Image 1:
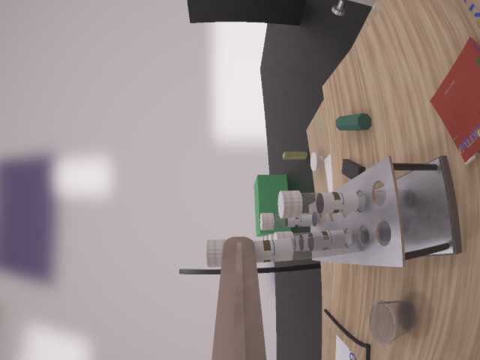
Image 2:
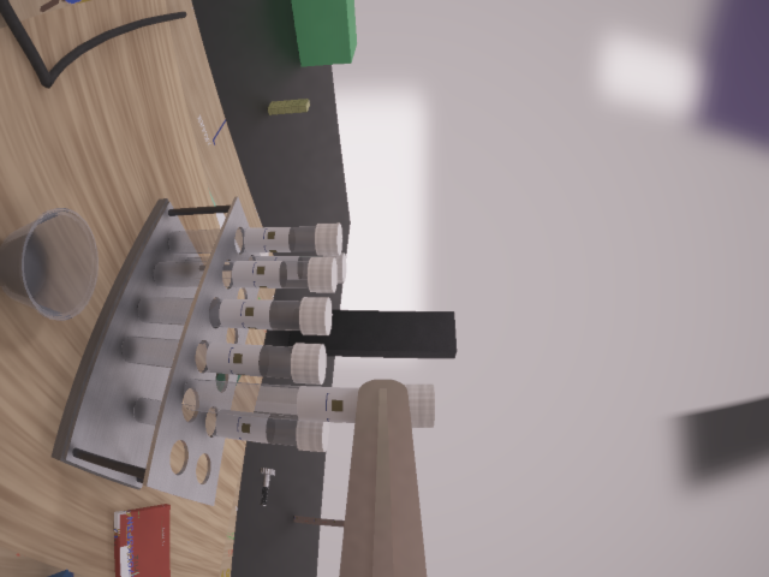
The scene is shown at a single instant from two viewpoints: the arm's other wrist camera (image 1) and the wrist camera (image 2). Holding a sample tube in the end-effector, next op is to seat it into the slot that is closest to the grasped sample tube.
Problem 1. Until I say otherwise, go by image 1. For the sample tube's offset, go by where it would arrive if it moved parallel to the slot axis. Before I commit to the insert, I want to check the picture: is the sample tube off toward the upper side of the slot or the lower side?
It's off toward the lower side in the picture.
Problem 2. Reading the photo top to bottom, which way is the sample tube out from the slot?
Toward the bottom
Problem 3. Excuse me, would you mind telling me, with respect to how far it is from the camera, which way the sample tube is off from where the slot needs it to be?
Too far from the camera
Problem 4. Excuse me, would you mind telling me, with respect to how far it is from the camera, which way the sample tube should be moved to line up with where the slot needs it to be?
Nearer the camera
